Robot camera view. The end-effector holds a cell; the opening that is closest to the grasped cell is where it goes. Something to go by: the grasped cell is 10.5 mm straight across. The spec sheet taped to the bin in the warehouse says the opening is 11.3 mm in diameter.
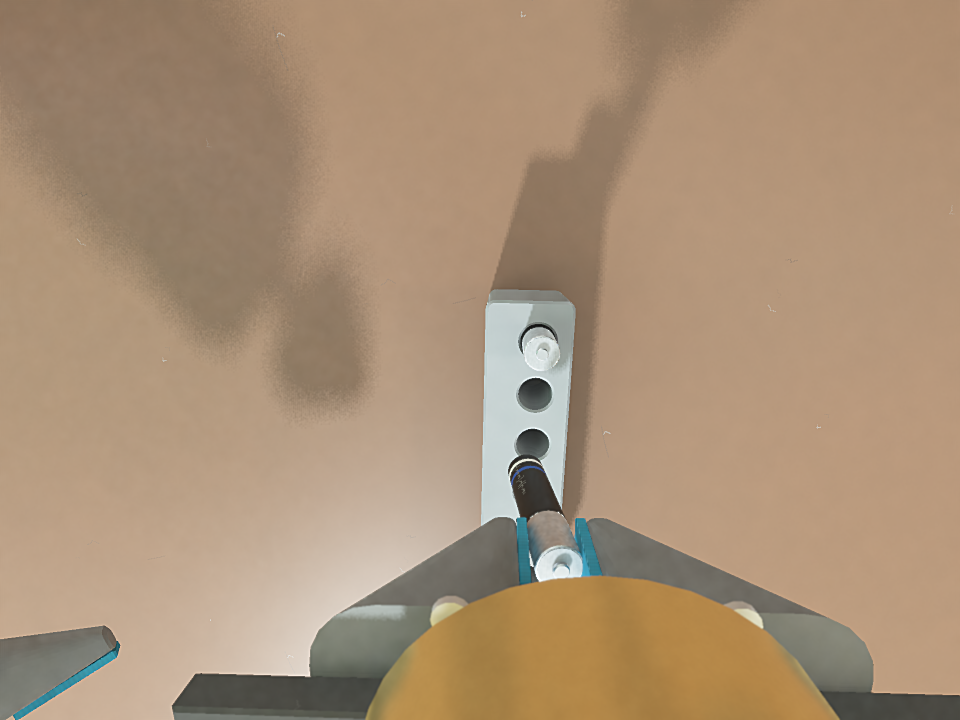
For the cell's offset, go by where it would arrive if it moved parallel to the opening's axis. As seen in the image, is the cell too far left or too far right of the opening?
Too far left

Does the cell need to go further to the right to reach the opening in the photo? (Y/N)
Y

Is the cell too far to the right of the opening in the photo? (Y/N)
N

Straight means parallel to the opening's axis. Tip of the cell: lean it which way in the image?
Right

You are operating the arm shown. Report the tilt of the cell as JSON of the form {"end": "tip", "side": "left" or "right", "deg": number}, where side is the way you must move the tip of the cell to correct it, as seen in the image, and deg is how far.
{"end": "tip", "side": "right", "deg": 7}

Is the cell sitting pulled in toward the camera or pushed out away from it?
Pulled in toward the camera, 2 mm.

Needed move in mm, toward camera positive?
-2 mm

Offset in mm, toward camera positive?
2 mm
